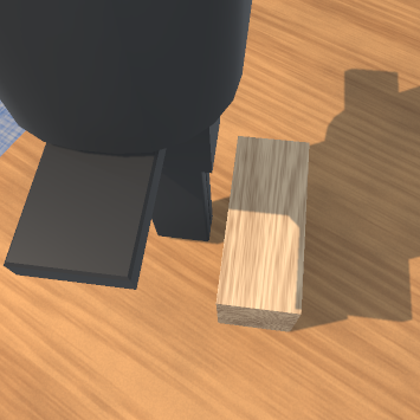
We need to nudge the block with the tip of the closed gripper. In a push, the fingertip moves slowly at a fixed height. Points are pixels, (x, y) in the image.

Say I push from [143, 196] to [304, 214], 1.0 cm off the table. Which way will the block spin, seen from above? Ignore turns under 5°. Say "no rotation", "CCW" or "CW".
CW
